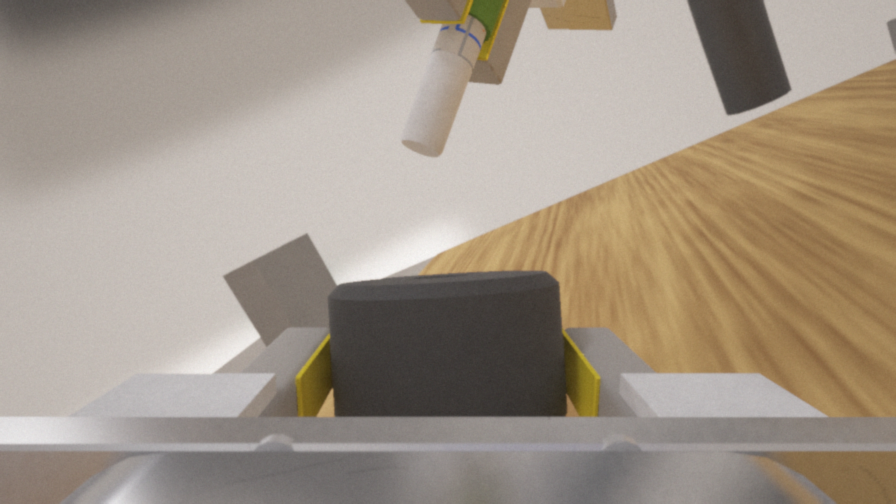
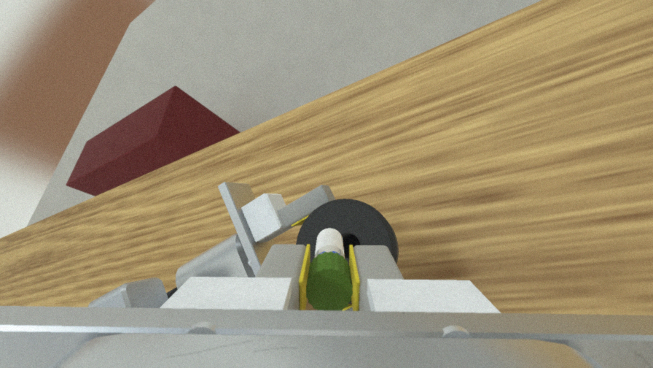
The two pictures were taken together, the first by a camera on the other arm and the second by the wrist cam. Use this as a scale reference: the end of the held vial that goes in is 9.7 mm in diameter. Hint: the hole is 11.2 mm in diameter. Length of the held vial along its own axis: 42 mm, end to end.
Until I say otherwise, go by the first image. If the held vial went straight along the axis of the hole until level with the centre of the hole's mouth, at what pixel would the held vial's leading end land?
(427, 277)
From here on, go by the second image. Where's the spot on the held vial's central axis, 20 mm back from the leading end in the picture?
(329, 259)
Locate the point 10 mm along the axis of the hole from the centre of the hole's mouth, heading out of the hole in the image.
(343, 245)
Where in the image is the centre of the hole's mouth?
(347, 245)
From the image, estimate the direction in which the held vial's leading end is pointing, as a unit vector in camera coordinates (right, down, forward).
[0.01, -0.14, 0.99]
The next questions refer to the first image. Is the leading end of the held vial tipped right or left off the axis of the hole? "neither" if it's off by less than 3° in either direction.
Left
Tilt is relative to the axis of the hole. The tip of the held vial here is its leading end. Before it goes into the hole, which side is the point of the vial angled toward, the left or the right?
It's angled toward the left.
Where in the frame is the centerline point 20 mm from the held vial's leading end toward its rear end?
(450, 65)
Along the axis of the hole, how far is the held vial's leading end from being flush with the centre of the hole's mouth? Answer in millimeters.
28 mm
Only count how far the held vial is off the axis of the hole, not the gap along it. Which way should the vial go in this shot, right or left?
It should go right.
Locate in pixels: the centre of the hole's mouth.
(440, 276)
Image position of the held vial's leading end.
(420, 149)
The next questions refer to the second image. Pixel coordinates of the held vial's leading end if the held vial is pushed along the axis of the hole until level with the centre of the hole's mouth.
(343, 241)
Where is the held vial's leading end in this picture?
(329, 239)
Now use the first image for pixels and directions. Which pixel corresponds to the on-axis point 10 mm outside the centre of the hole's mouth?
(437, 231)
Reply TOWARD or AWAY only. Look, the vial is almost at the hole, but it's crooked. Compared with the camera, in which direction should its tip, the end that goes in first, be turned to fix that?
AWAY
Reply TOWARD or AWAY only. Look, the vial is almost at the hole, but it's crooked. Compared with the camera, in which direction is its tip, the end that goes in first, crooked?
TOWARD
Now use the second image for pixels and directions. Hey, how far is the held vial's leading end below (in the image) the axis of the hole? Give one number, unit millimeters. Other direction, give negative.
-2
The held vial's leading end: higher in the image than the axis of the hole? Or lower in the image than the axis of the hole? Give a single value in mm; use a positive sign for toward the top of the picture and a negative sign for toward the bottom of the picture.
2
